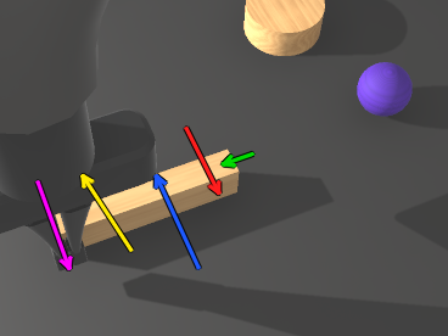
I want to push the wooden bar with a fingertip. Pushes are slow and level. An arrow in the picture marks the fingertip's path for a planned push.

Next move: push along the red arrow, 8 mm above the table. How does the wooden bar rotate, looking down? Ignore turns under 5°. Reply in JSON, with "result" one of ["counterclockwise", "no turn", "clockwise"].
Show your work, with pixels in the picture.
The push goes from (186, 128) to (218, 192).
In the picture, it goes mostly down.
The center of mass is at (144, 201). Projected to the push's height, it's at (144, 206).
The push's line passes right of the center of mass.
Pushing down, right of the center of mass, turns it clockwise.
Answer: {"result": "clockwise"}
